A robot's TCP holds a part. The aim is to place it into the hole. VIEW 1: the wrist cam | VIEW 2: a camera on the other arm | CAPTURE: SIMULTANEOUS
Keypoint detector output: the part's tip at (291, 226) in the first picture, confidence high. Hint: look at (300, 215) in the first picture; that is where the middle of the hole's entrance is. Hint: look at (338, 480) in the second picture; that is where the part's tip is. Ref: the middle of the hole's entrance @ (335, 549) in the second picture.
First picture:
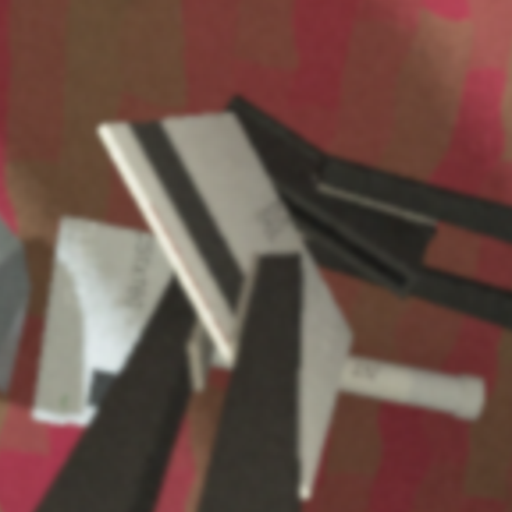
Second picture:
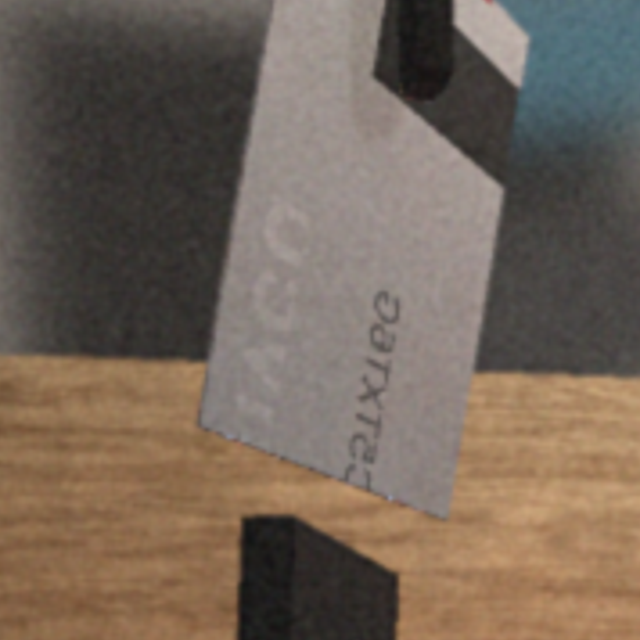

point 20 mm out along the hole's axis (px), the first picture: (284, 238)
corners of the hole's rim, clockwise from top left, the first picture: (199, 140), (408, 279), (401, 288), (193, 150)
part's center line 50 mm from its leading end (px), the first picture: (252, 267)
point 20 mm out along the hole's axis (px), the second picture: (340, 418)
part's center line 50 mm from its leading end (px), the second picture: (392, 160)
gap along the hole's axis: 0.0105 m
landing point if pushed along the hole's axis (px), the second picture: (335, 549)
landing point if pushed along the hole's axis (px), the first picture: (300, 214)
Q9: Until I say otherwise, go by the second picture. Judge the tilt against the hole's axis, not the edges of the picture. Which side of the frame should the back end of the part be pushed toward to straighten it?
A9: Left
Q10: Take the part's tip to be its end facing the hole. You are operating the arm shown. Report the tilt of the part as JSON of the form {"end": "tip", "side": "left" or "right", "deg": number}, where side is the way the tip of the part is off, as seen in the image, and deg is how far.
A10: {"end": "tip", "side": "left", "deg": 8}
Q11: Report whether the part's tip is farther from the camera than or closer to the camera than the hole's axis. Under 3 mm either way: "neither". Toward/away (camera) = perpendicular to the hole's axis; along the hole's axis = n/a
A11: neither
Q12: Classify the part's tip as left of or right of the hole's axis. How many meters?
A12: right, 0.0001 m
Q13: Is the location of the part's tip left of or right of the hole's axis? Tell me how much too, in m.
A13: right, 0.0001 m
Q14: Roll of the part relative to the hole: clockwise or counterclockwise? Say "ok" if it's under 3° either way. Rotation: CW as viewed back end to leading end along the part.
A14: clockwise
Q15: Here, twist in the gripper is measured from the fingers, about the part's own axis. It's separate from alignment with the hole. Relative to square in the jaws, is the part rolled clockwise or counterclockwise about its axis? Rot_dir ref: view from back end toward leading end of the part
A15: counterclockwise
